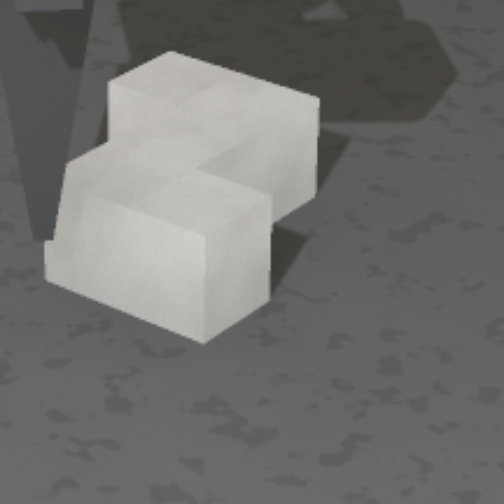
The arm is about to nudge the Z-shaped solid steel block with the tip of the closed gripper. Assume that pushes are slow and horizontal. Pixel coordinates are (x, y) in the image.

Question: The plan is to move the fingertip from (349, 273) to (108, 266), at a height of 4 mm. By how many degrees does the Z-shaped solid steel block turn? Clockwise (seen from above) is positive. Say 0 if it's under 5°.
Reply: 40
